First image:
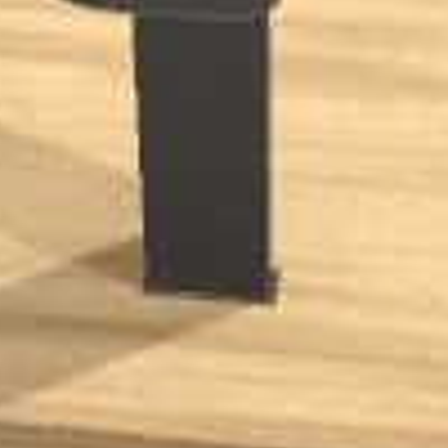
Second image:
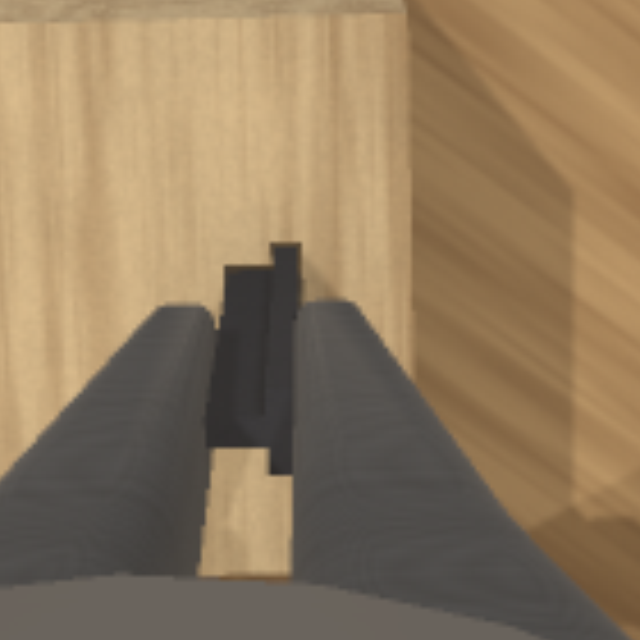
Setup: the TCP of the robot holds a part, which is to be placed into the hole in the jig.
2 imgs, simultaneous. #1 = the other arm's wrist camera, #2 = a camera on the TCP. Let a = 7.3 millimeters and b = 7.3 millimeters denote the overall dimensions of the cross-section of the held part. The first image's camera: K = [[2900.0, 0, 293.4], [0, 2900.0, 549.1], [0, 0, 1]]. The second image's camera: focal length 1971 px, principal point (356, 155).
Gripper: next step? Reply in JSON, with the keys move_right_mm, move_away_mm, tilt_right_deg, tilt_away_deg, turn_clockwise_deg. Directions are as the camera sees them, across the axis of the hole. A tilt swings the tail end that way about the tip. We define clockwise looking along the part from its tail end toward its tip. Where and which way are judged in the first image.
{"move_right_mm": 0.1, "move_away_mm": 0.0, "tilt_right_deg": 0, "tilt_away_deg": 0, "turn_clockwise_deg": 0}
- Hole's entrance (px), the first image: (216, 253)
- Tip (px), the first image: (215, 251)
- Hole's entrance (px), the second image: (263, 281)
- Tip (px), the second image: (263, 282)
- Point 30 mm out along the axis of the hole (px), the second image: (255, 372)
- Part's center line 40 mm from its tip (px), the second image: (252, 408)
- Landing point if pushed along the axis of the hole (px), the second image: (263, 281)
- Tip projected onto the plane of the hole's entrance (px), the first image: (215, 253)

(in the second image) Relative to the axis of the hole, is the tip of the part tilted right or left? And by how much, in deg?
0°
